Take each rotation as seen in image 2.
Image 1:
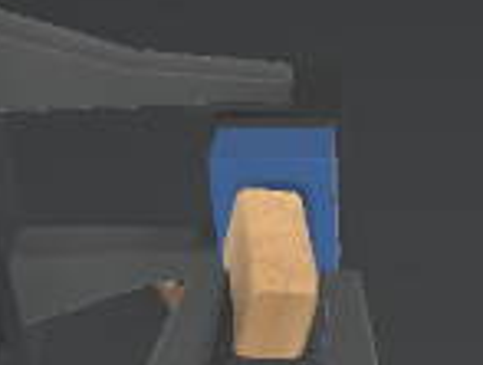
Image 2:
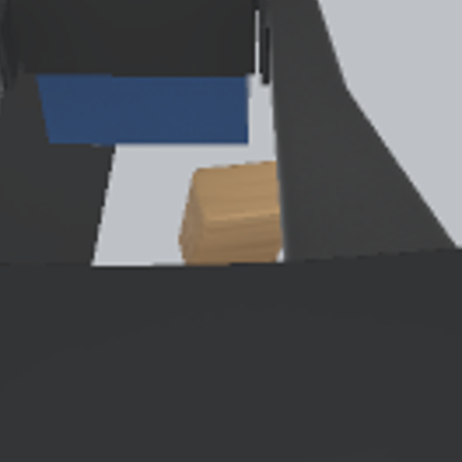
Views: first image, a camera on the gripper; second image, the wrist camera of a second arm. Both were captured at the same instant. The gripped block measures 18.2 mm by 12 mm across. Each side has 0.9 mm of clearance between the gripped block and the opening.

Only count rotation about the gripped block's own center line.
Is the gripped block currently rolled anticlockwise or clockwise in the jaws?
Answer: anticlockwise
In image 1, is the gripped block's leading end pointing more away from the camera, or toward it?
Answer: away
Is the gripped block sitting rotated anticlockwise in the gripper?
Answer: yes
